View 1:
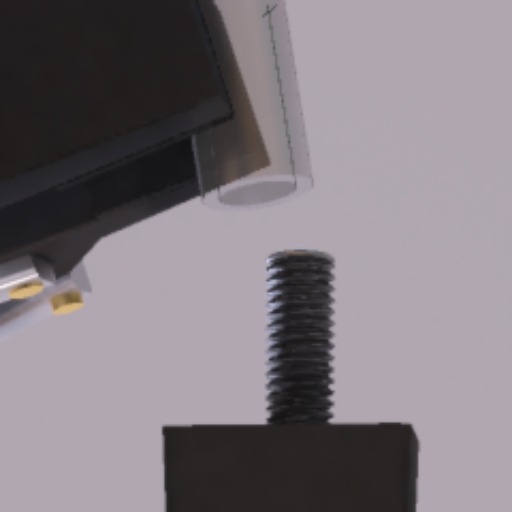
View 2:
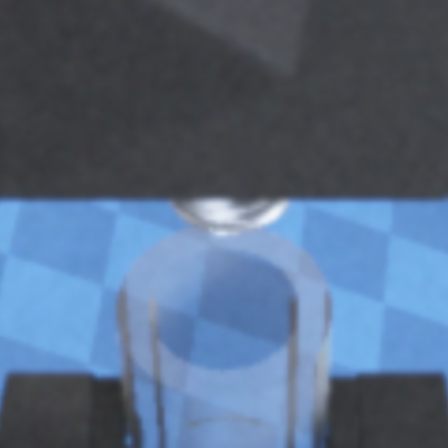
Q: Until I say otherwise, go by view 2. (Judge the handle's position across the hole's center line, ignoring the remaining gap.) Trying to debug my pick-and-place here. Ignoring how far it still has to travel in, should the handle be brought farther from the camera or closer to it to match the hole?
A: Closer

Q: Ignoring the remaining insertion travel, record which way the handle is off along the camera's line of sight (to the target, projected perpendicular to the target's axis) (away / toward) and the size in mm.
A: Away, 3.5 mm

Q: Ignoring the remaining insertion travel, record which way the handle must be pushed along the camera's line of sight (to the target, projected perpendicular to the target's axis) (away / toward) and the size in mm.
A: Toward, 3.5 mm

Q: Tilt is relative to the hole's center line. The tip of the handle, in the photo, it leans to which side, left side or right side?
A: right

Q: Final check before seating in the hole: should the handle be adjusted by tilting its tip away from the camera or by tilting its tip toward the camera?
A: It should be adjusted by tilting its tip 9° toward the camera.
